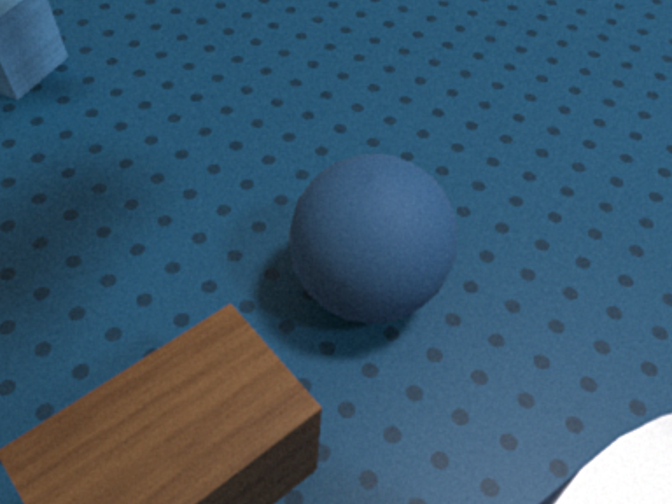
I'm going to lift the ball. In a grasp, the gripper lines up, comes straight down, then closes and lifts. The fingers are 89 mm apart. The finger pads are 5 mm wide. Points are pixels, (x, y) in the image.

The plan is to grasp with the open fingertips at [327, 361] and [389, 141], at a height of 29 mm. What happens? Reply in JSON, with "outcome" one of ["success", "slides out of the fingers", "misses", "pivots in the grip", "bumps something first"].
{"outcome": "success"}
